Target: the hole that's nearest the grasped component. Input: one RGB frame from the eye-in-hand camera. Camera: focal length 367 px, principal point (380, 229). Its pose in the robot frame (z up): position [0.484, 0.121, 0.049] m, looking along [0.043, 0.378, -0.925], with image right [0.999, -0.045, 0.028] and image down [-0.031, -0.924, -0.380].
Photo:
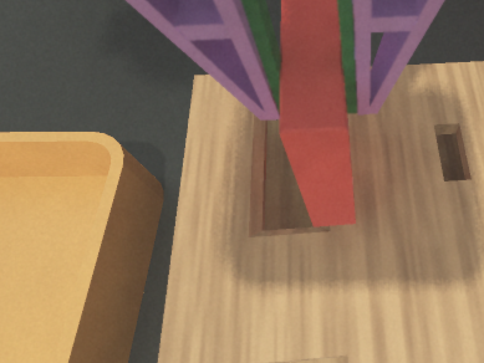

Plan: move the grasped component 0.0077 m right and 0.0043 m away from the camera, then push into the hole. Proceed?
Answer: Not yet. That move goes the wrong way. Shift the grasped component 0.0077 m left and 0.0043 m away from the camera. Then push it straight in.
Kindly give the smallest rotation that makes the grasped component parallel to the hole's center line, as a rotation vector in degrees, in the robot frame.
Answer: [0, 0, 0]
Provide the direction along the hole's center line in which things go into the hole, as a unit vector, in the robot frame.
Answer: [0.00, 0.00, -1.00]
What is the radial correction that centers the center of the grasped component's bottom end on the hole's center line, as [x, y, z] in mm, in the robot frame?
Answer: [-8.5, 2.2, 0.0]
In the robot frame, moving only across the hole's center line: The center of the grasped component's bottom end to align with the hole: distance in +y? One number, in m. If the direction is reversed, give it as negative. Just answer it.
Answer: +0.0022
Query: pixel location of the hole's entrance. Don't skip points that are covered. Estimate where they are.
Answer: (289, 161)
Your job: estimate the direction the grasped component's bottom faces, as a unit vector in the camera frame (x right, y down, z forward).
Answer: [-0.03, 0.38, 0.92]
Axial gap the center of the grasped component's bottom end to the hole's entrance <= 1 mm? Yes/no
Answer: yes
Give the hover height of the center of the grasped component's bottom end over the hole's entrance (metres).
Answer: 0.0001 m
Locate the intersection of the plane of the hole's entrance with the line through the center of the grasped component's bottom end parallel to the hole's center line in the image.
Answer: (332, 170)
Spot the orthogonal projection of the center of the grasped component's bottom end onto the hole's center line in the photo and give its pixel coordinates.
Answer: (289, 161)
